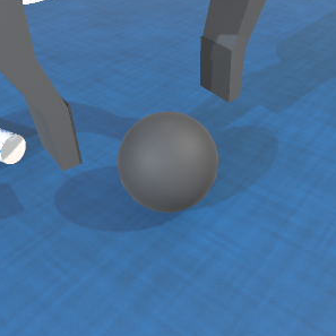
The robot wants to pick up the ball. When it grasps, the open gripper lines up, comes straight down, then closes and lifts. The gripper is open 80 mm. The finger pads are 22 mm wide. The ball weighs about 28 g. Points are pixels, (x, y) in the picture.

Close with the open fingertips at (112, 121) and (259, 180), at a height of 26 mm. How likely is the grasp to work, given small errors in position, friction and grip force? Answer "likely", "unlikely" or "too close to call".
likely
